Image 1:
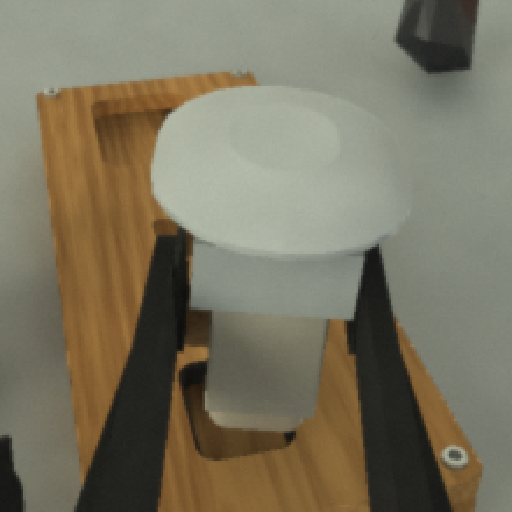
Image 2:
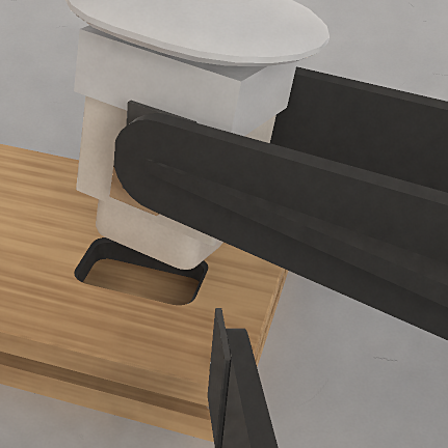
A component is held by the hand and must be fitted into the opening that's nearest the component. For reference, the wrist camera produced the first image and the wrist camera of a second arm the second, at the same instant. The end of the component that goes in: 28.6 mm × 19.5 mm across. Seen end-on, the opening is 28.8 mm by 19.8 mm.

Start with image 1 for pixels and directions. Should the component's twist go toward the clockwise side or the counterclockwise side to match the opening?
counterclockwise
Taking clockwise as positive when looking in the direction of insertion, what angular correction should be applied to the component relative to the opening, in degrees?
-15°
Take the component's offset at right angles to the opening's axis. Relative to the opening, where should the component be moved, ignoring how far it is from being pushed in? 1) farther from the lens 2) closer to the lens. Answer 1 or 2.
1
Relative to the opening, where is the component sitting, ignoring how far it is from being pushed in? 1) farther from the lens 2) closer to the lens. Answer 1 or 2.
2
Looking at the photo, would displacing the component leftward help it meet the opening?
Yes
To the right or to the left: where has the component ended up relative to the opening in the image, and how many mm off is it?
To the right, 5 mm
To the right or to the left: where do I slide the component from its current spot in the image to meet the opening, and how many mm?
To the left, 5 mm
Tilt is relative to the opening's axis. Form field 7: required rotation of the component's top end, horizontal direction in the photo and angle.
Left, 5°
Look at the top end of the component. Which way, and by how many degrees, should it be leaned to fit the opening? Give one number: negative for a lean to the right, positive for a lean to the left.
+5°
